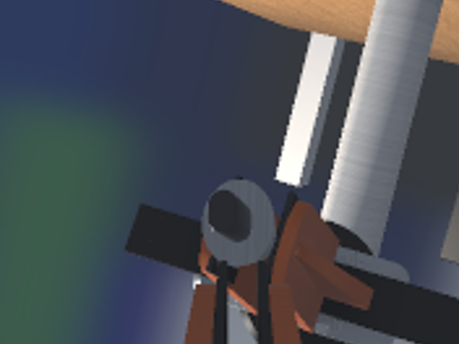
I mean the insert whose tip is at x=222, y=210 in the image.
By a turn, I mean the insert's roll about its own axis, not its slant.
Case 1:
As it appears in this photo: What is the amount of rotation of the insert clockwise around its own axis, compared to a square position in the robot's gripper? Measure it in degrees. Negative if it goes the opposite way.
-16
